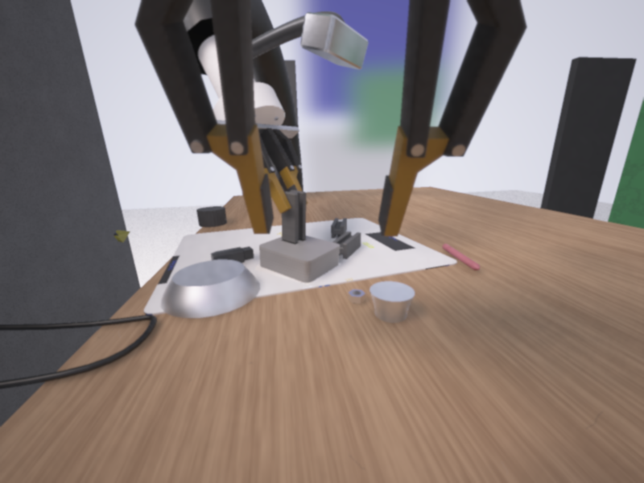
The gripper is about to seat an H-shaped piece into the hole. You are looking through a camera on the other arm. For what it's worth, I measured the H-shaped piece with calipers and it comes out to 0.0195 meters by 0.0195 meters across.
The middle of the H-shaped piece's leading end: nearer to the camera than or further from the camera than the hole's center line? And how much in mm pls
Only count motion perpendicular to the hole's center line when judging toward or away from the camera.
Unclear from this view: probably between 6.0 mm nearer and 9.0 mm further. A closer look or another angle would help.
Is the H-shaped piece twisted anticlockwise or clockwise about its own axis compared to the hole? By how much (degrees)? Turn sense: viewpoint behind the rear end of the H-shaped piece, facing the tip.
Can't tell exactly from this view: probably between 9° clockwise and 19° anticlockwise. I'd look again from closer, or from another side.
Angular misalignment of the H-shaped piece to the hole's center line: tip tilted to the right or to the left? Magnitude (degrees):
0°
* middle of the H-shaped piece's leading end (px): (293, 239)
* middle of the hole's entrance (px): (293, 239)
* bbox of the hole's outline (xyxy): [282, 236, 305, 244]
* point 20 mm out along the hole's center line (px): (293, 223)
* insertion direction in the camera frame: [-0.04, 0.94, 0.35]
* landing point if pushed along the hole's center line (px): (293, 240)
